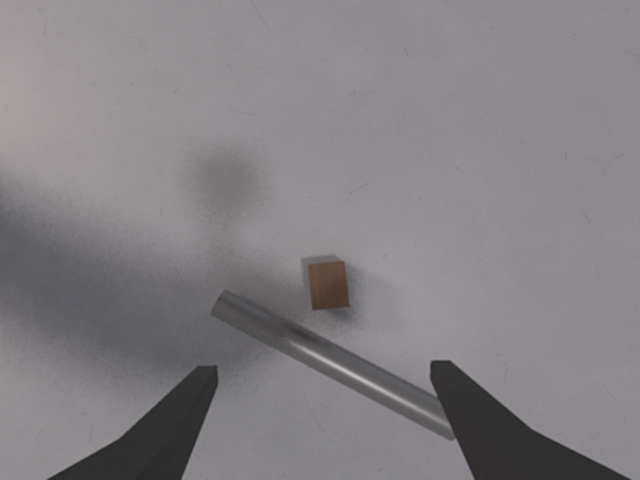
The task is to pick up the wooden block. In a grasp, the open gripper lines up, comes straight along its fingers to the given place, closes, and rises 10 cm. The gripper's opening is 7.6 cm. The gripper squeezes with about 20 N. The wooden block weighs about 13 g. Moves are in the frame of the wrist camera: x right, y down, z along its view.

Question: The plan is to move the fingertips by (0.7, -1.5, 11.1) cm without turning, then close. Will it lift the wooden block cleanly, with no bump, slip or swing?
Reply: Yes.

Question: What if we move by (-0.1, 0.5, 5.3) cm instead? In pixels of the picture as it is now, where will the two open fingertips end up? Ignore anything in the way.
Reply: (247, 343) and (396, 340)

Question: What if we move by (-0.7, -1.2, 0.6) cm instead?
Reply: (204, 334) and (407, 330)
